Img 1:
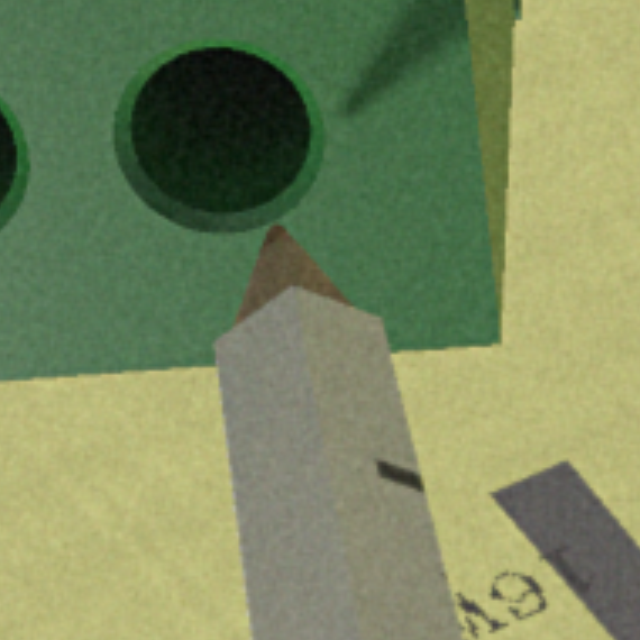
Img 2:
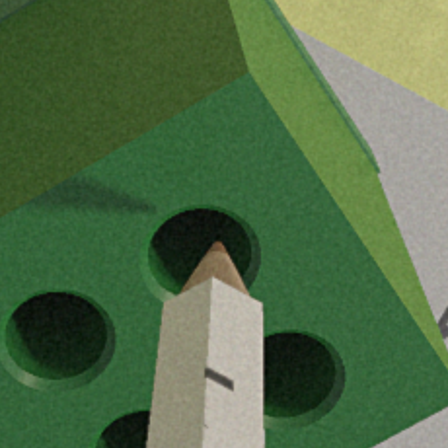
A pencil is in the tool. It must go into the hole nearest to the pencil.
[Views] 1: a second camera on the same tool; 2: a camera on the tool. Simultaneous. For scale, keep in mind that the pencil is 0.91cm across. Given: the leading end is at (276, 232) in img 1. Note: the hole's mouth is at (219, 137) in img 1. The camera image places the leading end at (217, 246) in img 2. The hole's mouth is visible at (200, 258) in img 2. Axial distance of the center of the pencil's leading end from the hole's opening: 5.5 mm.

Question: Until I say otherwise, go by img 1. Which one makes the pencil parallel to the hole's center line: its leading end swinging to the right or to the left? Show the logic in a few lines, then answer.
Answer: Leading end at (276, 232)
30 mm back along its center line: (327, 505)
If it were straight, that would be at (213, 544)
The difference has a component of 102.1 px to the right
At about 23.31 px/mm, that's 102.1 / 23.31 = 4.4 mm
Its tail end leans asin(4.4 / 30) = 8° that way, so its leading end points to the left
Final answer: Right

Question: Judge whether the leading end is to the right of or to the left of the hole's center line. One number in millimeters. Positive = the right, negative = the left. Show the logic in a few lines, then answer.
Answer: Leading end at (276, 232), hole at (219, 137)
Gap along the axis ≈ 5.5 mm
Pushed straight in, it lands at (285, 186)
Its miss has a component of 75.6 px to the right
Scale that way ≈ 18.64 px/mm
Offset = 75.6 / 18.64 = 4.1 mm
Final answer: +4.1

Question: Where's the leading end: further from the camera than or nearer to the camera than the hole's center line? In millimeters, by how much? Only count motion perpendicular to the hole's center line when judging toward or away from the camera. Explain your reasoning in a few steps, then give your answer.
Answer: Img 1: leading end at (276, 232), hole at (219, 137)
Img 2: leading end at (217, 246), hole at (200, 258)
Let g be the gap along the axis, d the offset away from img 1's camera, and s the offset to the right in img 1
s ≈ 4.1 mm
In img 1 it looks 4.1 mm out along the axis: 0.43 g + 0.9 d - 0.03 s = 4.1
In img 2 it looks -0.8 mm out along the axis: 0.51 g - 0.06 d - 0.86 s = -0.8
Solving: g = 5.6 mm, d = 2.0 mm
Final answer: Further, 2.0 mm

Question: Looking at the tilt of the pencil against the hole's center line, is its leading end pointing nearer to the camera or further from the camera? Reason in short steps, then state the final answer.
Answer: Leading end at (276, 232)
30 mm back along its center line: (327, 505)
If it were straight, that would be at (213, 544)
The difference has a component of 56.5 px nearer to the camera
At about 20.6 px/mm, that's 56.5 / 20.6 = 2.7 mm
Its tail end leans asin(2.7 / 30) = 5° that way, so its leading end points further from the camera
Final answer: Further
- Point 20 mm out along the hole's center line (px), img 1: (174, 312)
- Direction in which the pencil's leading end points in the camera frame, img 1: [-0.13, -0.22, 0.97]
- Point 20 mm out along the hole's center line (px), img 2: (222, 380)
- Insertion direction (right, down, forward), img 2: [-0.03, -0.37, 0.93]
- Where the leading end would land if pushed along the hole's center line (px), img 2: (211, 216)

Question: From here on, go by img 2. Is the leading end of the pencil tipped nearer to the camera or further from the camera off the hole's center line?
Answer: Further

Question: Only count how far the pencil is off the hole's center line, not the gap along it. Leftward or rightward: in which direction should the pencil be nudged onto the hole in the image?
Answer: Leftward

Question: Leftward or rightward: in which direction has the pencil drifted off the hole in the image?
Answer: Rightward
